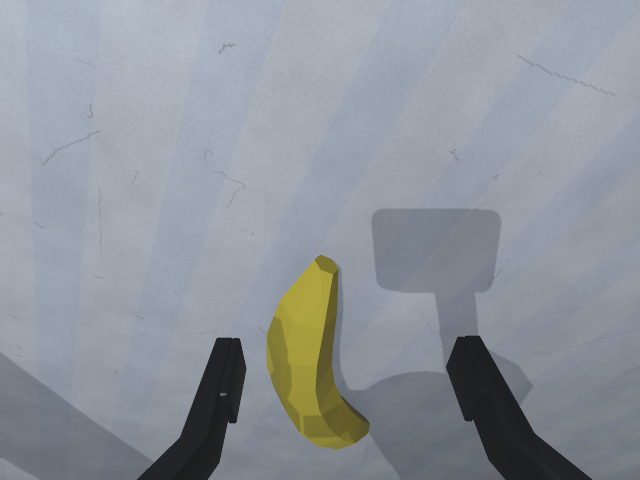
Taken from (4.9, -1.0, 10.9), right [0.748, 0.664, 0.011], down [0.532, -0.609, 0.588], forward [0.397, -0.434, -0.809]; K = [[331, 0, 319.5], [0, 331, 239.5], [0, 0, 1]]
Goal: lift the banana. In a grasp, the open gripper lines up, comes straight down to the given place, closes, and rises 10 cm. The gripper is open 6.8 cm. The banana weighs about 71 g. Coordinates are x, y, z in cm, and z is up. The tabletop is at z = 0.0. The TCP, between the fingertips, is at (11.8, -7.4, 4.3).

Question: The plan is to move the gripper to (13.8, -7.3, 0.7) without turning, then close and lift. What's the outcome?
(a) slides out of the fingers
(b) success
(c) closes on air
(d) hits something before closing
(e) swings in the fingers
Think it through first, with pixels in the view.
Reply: Open fingertips: (297, 299) and (452, 298)
Their height above the table: 0.7 cm
Way in: a finger hits the banana at (286, 344).
Answer: d
